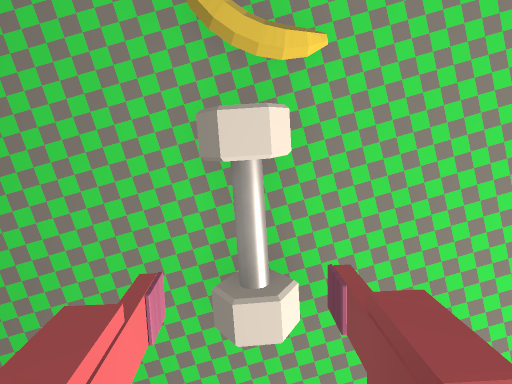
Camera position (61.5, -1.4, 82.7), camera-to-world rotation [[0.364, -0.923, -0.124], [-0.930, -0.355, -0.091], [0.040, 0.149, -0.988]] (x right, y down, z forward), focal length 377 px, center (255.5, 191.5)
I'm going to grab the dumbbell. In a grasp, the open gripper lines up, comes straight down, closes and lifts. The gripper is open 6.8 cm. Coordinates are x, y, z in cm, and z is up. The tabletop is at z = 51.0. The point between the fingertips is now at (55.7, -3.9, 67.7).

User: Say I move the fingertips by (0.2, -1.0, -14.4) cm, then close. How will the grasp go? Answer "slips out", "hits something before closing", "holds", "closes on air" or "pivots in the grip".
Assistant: holds

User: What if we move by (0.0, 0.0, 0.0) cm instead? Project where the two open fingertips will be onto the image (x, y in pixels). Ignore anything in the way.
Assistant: (164, 293) and (327, 286)

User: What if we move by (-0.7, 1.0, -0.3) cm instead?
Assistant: (136, 297) and (296, 290)

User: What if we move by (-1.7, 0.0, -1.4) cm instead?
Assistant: (158, 313) and (306, 306)

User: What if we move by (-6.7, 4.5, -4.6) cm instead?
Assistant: (61, 339) and (186, 333)

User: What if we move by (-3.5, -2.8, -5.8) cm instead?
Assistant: (210, 320) and (325, 315)

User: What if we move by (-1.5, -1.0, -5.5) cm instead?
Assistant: (191, 282) and (310, 277)

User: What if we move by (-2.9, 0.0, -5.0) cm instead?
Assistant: (165, 302) and (287, 296)
